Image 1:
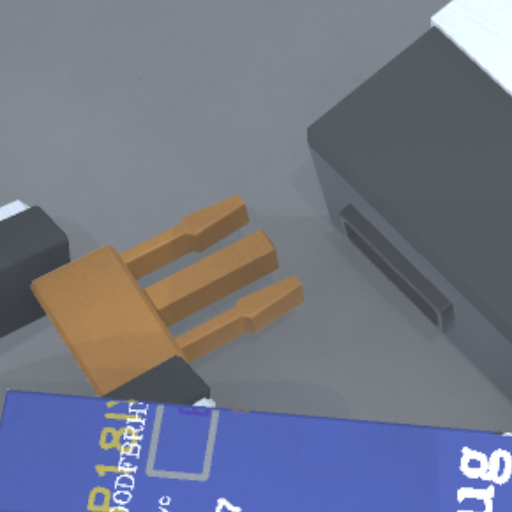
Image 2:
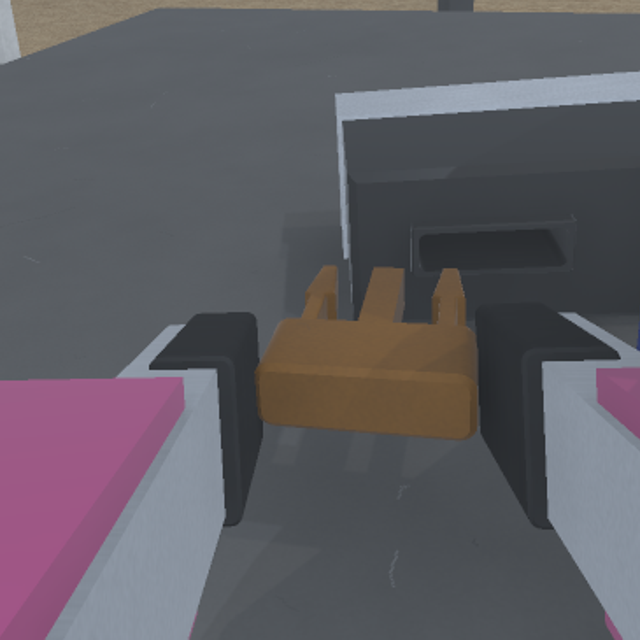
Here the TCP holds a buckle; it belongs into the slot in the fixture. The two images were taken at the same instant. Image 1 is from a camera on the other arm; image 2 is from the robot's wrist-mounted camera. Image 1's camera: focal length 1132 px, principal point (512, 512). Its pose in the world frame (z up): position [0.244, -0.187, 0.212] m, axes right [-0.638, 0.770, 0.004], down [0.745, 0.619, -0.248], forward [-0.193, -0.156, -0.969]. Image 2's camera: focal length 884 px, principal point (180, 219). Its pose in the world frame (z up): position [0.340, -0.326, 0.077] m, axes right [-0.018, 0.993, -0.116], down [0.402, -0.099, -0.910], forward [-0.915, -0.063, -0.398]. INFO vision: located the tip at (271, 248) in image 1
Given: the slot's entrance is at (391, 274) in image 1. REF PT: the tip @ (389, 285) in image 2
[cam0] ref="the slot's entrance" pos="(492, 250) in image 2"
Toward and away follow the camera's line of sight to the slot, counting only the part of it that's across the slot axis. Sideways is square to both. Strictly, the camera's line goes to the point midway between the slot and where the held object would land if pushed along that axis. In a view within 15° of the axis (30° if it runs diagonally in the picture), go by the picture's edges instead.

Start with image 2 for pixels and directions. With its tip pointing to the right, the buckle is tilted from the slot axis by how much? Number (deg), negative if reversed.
7

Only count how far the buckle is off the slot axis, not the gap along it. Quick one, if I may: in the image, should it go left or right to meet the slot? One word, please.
right

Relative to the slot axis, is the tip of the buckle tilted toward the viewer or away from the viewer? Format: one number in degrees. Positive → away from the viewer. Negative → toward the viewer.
9

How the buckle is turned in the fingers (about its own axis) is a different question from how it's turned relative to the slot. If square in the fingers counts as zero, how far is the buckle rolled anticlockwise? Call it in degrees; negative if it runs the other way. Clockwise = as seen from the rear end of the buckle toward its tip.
-1
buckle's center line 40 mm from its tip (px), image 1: (99, 337)
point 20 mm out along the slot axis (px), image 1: (320, 335)
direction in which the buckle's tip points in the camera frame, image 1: [0.82, -0.51, 0.25]
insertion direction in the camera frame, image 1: [0.72, -0.67, 0.17]
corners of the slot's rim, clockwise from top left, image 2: (418, 234), (569, 227), (567, 266), (419, 271)
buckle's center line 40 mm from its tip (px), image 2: (366, 383)
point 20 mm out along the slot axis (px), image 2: (512, 298)
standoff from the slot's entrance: 14.5 mm
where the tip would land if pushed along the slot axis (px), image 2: (384, 252)
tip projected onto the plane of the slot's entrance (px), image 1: (323, 205)

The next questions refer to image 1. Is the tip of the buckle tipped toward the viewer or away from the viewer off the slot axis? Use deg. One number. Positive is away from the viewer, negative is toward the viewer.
2

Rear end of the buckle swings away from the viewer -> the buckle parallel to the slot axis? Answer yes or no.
yes

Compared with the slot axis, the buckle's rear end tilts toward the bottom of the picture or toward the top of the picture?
up

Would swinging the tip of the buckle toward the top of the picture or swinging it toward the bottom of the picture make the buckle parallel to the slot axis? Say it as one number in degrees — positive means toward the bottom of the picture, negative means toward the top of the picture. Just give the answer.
-11
